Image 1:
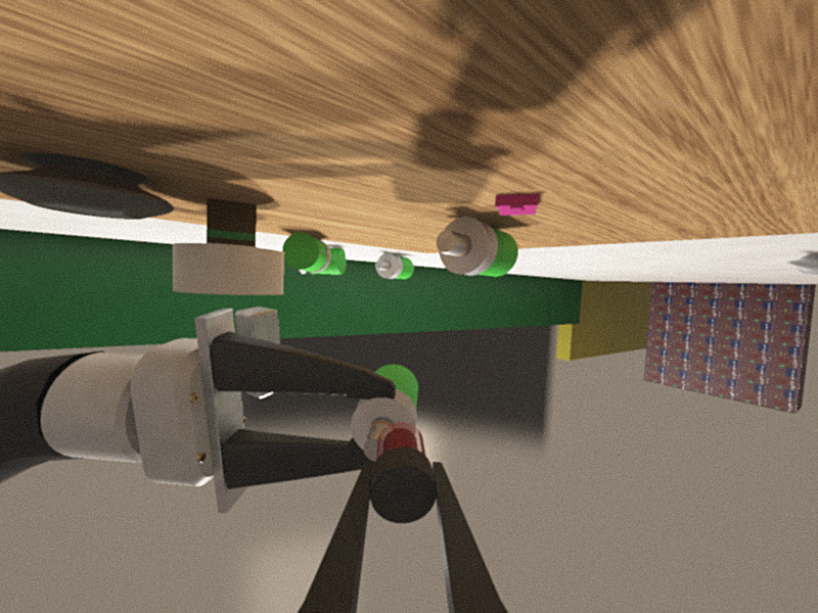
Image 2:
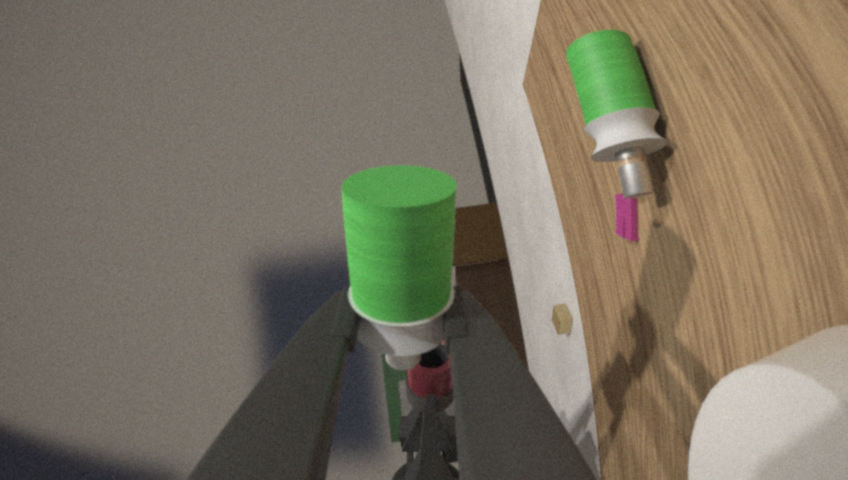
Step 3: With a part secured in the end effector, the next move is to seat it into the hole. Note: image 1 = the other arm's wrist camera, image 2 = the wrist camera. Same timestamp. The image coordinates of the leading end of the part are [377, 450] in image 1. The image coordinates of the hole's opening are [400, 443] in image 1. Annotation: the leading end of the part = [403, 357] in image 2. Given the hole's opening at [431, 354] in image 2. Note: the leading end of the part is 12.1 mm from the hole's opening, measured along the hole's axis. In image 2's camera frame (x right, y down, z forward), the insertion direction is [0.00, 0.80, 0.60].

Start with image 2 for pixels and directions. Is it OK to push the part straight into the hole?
No. Swing the part's tail end 7.6 deg closer to the camera, pivoting on its tip. Shift the part 11.1 mm right and 10.3 mm farther from the camera. Then slide it straight in.
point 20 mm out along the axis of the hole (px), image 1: [398, 419]
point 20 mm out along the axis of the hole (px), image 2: [432, 323]
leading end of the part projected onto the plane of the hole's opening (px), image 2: [404, 375]
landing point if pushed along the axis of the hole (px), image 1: [376, 466]
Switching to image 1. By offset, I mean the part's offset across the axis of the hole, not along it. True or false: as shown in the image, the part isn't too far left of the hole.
False
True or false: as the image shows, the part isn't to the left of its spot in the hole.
False
